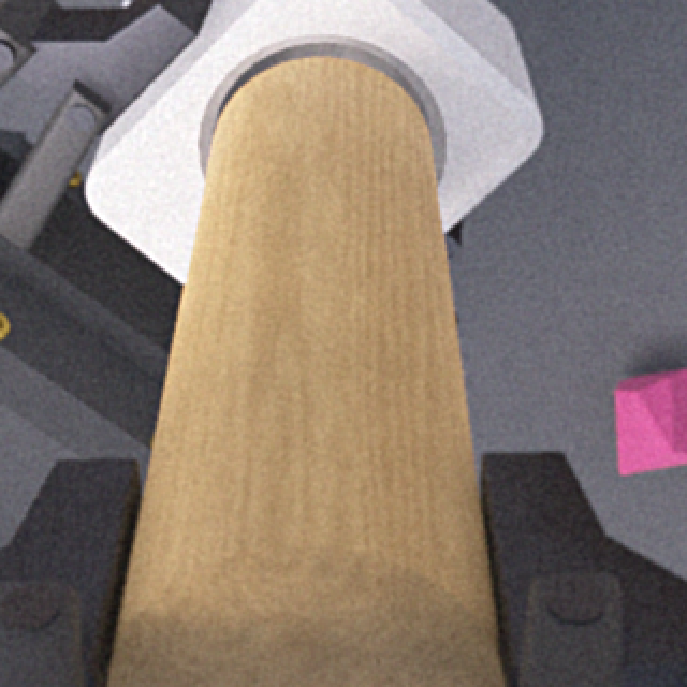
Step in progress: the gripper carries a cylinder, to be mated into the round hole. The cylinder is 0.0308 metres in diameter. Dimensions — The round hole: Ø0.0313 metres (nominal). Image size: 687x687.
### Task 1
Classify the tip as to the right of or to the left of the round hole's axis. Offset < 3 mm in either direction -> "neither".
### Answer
neither
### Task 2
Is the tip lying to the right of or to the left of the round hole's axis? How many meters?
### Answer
0.0000 m
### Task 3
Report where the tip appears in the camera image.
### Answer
[322, 158]
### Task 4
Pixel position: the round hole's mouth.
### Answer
[322, 150]
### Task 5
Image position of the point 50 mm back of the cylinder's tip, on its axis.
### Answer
[315, 366]
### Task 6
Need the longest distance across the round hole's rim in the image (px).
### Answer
220 px
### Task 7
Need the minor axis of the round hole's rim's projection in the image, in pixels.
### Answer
197 px
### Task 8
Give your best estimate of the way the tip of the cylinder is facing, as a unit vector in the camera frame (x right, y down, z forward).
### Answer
[0.01, -0.40, 0.92]
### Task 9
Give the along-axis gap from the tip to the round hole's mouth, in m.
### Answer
0.0028 m
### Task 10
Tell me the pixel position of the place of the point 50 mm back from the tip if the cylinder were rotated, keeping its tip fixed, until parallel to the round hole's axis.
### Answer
[315, 366]
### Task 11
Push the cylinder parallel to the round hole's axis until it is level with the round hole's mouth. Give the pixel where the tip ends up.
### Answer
[322, 150]
